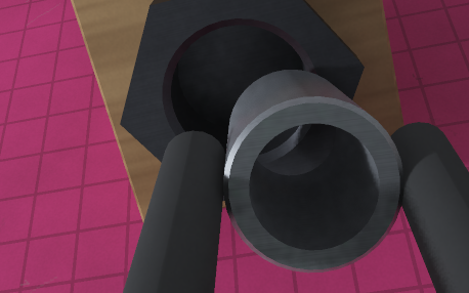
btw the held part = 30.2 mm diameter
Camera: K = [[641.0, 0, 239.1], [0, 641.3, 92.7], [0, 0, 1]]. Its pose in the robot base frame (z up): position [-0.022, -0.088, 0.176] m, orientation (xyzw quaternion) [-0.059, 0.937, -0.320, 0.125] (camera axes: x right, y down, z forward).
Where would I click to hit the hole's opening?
(240, 95)

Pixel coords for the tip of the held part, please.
(291, 131)

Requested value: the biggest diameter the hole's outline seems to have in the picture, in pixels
140

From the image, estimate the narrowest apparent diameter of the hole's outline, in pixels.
133

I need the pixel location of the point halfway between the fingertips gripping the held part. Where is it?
(304, 156)

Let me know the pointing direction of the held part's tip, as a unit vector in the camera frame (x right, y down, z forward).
[0.00, -0.13, 0.99]

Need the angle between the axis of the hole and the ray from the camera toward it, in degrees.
18

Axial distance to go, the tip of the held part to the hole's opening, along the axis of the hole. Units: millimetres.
5.9 mm

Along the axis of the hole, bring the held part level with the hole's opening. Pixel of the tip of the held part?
(289, 123)

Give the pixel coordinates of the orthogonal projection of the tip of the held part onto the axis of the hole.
(240, 103)

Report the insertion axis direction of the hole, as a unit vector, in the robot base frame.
[0.27, -0.80, -0.54]

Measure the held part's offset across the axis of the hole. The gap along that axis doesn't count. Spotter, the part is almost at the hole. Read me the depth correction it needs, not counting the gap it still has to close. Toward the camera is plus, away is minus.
+8.8 mm

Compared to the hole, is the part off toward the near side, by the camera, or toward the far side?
Toward the far side, 8.8 mm.

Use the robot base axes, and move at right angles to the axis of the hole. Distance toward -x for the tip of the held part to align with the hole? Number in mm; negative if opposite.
-11.3

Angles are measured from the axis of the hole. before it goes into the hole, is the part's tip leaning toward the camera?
no

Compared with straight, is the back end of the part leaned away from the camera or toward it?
Toward the camera

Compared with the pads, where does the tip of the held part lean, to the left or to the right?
left

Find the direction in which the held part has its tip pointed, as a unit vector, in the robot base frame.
[0.27, -0.68, -0.68]
